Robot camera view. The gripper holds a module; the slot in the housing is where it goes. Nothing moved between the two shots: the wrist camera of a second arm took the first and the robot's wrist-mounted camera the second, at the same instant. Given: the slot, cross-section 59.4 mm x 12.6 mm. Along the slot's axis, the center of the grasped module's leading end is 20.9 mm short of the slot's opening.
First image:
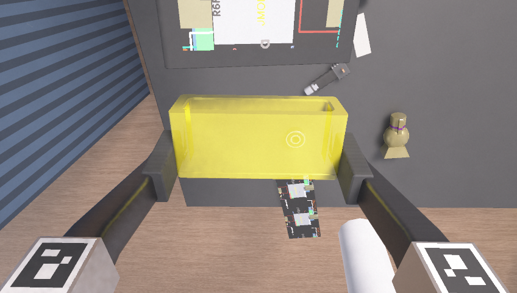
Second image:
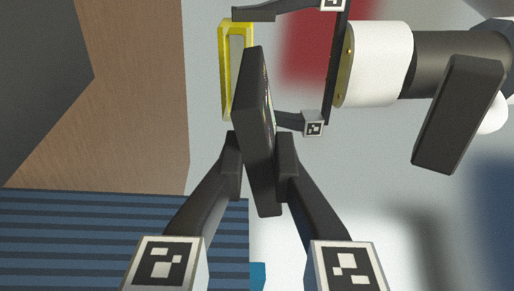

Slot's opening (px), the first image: (258, 104)
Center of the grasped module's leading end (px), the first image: (259, 61)
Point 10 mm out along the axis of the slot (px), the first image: (258, 79)
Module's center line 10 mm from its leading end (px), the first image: (260, 28)
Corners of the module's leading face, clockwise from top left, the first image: (167, 60), (336, 55), (351, 63), (164, 69)
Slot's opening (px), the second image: (235, 79)
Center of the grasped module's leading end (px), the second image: (261, 91)
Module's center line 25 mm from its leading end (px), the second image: (260, 110)
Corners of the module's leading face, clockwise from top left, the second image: (242, 48), (261, 44), (277, 128), (260, 131)
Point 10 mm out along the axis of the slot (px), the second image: (234, 84)
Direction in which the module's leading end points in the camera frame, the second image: [0.02, -0.57, 0.82]
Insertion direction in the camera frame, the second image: [0.02, -0.57, 0.82]
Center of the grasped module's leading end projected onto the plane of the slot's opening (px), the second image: (261, 79)
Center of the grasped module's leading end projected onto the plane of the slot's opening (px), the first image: (259, 121)

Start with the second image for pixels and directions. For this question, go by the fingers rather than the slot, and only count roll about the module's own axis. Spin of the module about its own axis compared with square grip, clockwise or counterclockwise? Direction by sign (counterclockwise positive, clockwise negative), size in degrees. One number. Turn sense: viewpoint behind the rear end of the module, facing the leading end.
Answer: 12

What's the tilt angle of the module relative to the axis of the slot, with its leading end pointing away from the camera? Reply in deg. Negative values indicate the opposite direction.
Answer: 0

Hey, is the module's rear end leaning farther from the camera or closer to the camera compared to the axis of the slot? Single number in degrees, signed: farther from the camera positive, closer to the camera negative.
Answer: 0

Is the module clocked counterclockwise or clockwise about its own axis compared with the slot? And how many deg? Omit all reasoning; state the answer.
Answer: 12° counterclockwise

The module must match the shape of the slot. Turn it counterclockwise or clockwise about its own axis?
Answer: Clockwise
